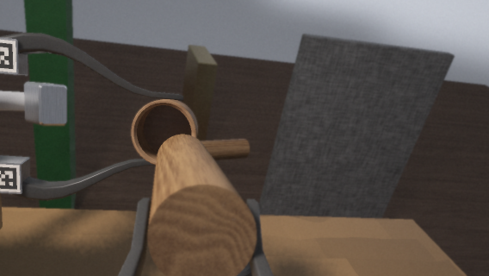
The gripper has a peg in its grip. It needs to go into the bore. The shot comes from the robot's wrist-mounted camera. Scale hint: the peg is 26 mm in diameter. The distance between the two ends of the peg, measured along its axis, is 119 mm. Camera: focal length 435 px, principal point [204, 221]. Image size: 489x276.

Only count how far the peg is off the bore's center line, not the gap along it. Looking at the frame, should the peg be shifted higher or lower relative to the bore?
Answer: Higher
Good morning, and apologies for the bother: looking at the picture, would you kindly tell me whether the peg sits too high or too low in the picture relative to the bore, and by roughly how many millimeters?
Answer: Too low, by 11.2 mm
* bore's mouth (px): [163, 133]
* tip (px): [182, 160]
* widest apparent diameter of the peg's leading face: 52 px
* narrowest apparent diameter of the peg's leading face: 52 px
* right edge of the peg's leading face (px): [208, 160]
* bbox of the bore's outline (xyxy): [136, 105, 191, 161]
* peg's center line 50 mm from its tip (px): [187, 180]
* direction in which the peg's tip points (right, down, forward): [-0.09, -0.29, 0.95]
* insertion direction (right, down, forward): [0.01, -0.29, 0.96]
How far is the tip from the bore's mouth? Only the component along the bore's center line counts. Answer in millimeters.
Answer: Hard to tell when looking along the axis: probably 4 to 29 mm. A side view would settle it.
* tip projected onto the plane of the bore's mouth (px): [185, 154]
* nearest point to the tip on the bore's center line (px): [159, 138]
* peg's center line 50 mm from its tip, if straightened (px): [175, 181]
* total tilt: 6°
